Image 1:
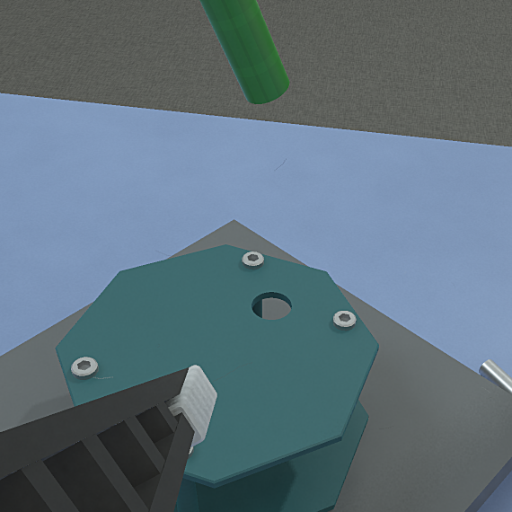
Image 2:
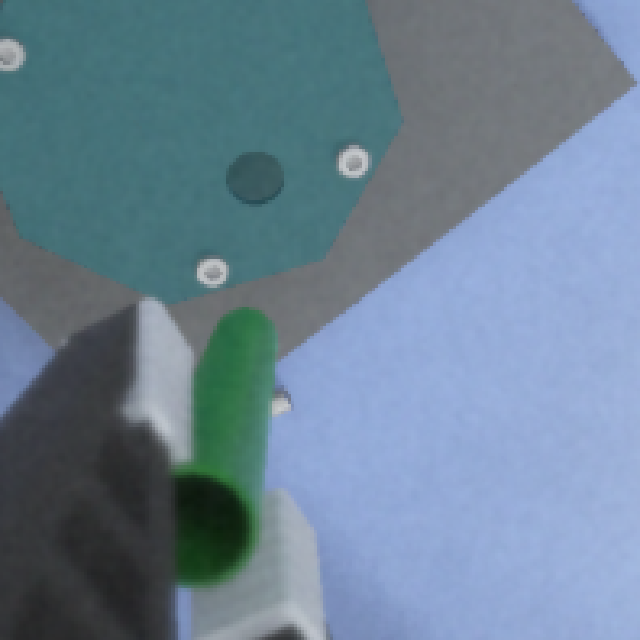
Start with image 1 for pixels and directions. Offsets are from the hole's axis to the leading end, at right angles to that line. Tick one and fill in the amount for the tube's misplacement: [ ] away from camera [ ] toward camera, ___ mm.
Toward camera, 3.4 mm
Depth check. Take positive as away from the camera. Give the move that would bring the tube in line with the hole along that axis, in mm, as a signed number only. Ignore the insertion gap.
+3.4
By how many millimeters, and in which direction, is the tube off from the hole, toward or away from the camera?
3.4 mm toward the camera
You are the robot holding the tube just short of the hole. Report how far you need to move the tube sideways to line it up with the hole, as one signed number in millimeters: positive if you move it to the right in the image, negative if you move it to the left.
+1.0 mm
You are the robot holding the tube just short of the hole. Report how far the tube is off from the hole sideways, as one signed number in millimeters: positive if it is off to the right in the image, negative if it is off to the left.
-1.0 mm
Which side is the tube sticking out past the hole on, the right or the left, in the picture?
left
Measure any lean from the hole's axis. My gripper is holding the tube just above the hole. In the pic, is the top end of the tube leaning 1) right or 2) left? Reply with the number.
2
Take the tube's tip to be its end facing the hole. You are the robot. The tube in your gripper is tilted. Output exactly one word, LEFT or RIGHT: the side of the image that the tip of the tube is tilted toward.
RIGHT
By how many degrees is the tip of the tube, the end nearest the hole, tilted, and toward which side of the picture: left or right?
21° to the right
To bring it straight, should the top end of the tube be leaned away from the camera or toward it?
Lean it 5 degrees away from the camera.
